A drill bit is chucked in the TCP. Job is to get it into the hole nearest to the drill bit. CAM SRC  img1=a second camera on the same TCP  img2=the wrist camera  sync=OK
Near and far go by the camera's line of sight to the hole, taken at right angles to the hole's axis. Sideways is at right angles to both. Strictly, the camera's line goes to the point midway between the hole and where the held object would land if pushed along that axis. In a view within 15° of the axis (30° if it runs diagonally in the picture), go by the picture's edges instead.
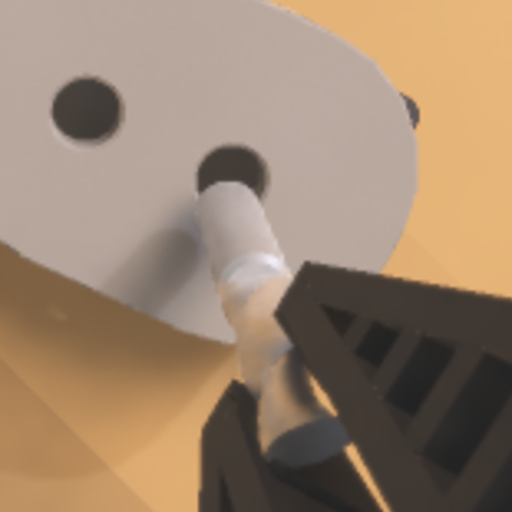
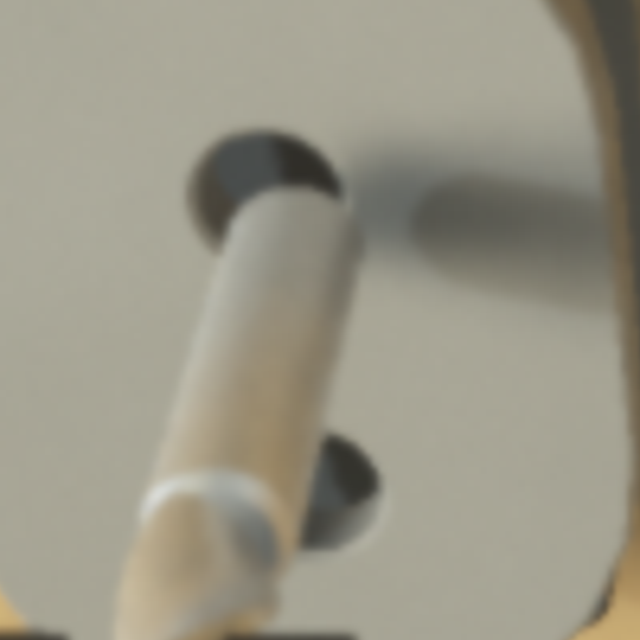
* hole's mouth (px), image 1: (231, 181)
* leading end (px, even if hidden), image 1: (227, 210)
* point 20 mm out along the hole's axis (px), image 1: (255, 218)
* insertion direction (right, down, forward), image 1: [0.06, -0.18, 0.98]
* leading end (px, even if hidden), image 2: (297, 241)
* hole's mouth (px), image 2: (268, 201)
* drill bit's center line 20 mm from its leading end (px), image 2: (244, 438)
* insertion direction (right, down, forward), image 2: [-0.01, -0.37, 0.93]
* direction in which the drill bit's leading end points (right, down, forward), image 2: [-0.07, -0.37, 0.93]
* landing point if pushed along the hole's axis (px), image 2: (315, 198)
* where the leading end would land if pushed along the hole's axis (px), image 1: (221, 201)
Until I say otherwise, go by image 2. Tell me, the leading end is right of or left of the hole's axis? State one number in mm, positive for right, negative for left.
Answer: 2.2
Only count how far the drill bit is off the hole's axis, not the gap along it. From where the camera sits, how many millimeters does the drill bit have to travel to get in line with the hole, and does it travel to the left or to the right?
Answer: 2.2 mm, to the left
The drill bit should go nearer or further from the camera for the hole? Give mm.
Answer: Further, 1.2 mm.
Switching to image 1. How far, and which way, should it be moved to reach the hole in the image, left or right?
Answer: 1.0 mm right
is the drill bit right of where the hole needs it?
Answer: no
